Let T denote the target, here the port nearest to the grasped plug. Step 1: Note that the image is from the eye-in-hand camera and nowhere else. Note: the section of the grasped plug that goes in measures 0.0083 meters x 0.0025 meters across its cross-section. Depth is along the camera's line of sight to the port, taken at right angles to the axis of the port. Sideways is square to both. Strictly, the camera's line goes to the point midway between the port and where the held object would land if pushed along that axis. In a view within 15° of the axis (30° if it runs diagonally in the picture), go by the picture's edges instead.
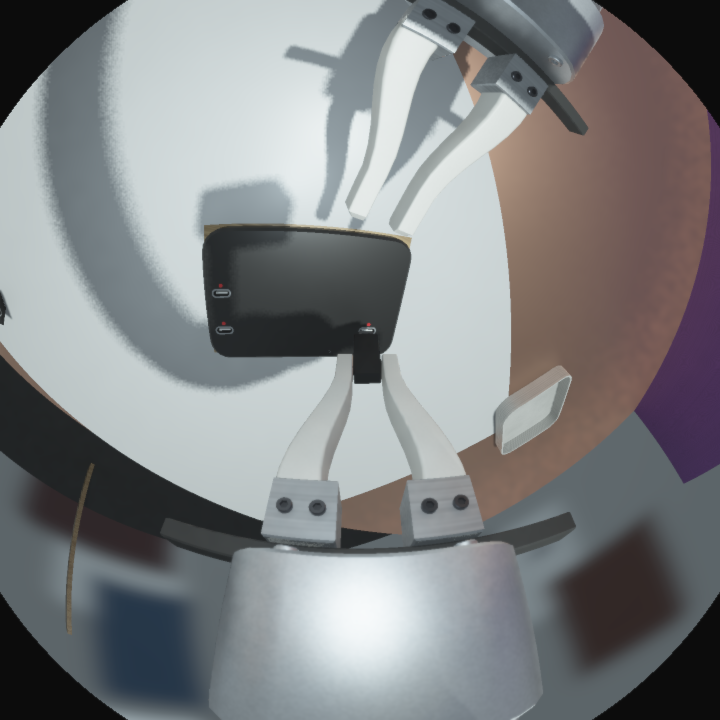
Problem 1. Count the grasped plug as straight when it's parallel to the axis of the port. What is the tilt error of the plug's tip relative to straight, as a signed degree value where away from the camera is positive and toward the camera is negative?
+8.3°
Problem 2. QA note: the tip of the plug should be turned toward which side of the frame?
Left
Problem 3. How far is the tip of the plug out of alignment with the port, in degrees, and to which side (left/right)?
11.0 degrees, right
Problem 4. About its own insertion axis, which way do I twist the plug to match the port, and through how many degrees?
Clockwise, through 10.4 degrees.
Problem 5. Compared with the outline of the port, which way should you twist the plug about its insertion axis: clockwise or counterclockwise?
Twist it clockwise.
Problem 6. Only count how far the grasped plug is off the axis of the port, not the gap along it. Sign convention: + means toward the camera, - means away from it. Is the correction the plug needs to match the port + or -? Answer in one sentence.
The correction is -.
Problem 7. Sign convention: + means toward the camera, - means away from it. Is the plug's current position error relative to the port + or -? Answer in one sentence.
The error is +.
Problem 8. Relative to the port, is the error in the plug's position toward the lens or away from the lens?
Toward the lens
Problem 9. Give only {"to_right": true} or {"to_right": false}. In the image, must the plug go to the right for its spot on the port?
{"to_right": true}
